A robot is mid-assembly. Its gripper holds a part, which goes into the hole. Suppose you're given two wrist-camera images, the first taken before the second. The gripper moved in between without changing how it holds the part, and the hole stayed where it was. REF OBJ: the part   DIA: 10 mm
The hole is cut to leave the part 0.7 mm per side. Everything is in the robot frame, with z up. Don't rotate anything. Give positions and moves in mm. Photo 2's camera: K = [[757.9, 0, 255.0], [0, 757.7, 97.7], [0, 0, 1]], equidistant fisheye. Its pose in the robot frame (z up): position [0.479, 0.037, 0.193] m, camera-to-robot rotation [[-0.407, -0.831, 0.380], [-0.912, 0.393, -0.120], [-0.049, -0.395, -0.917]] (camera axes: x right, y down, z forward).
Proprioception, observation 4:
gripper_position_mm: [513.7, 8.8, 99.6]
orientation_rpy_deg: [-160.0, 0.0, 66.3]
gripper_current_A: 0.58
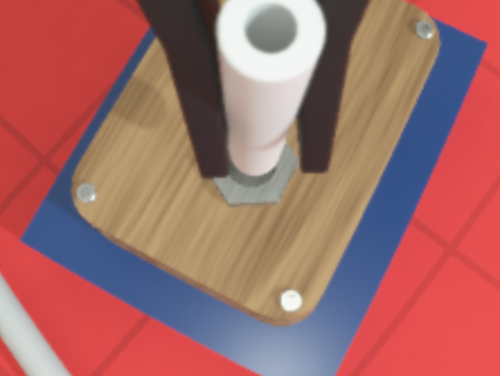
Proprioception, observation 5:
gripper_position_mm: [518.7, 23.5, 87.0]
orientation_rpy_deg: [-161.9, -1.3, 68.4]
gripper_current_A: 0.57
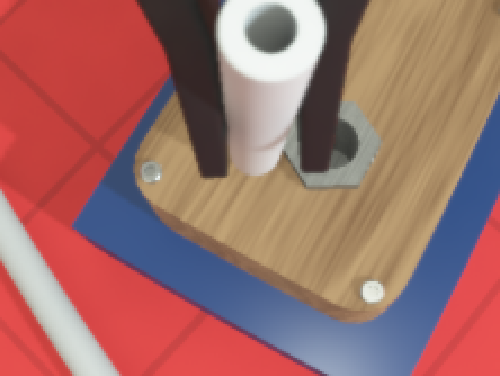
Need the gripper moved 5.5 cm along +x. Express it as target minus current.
[55.0, 0.0, 0.0]
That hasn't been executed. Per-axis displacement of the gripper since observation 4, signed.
[5.0, 14.7, -12.6]
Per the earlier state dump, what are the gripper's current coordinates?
[518.7, 23.5, 87.0]
